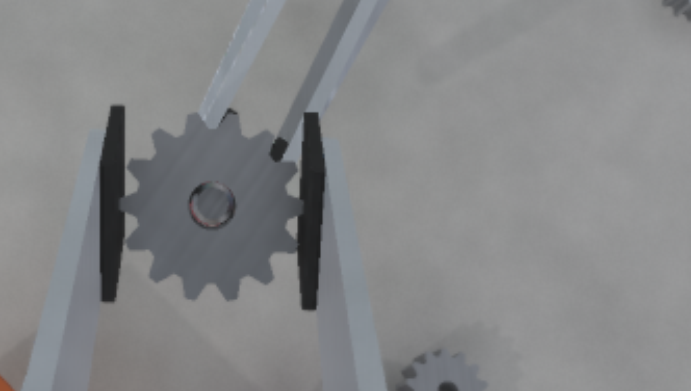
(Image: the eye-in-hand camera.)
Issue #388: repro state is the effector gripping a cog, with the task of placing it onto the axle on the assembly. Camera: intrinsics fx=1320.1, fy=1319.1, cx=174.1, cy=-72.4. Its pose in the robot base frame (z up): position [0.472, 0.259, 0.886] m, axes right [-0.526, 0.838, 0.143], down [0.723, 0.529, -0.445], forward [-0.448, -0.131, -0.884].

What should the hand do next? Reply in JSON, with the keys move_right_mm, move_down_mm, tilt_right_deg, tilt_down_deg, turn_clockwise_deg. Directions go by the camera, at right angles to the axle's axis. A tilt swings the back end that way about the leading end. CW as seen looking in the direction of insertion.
{"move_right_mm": 0.1, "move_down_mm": 0.0, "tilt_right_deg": 0, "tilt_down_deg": -1, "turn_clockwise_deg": 0}
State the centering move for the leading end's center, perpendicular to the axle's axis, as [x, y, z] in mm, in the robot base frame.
[0.0, 0.1, 0.0]
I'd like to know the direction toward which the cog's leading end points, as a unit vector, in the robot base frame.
[-0.33, -0.01, -0.95]
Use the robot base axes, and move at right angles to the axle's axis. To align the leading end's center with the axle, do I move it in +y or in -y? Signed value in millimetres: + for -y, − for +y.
-0.1
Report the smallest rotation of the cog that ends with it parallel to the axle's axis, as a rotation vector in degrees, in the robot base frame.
[0, -1, 0]
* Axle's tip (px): (212,203)
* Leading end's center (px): (212,203)
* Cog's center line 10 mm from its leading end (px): (212,205)
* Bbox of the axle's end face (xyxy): [197, 187, 228, 219]
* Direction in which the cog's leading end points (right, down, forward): [0.03, 0.18, 0.98]
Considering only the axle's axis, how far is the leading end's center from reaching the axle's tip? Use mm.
Unclear when looking along the axis: probably 3 to 24 mm. A side view would settle it.
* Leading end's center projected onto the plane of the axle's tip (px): (212,203)
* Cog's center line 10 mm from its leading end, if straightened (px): (212,204)
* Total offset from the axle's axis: 0.1 mm
